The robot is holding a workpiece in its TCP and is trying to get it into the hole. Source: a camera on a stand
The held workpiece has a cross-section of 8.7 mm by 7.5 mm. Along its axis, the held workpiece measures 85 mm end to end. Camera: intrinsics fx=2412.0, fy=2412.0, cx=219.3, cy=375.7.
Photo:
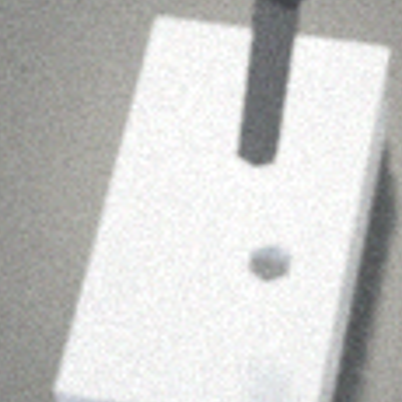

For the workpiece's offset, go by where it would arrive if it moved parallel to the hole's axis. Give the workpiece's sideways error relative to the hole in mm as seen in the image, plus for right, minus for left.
-1.5 mm

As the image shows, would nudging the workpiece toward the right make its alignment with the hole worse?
No

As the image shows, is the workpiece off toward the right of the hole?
No

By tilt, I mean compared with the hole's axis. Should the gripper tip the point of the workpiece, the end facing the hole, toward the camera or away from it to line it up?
Away from it

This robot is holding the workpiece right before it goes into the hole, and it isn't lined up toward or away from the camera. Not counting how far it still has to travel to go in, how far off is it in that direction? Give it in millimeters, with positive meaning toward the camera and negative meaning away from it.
-1.2 mm

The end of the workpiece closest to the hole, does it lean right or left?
It leans left.
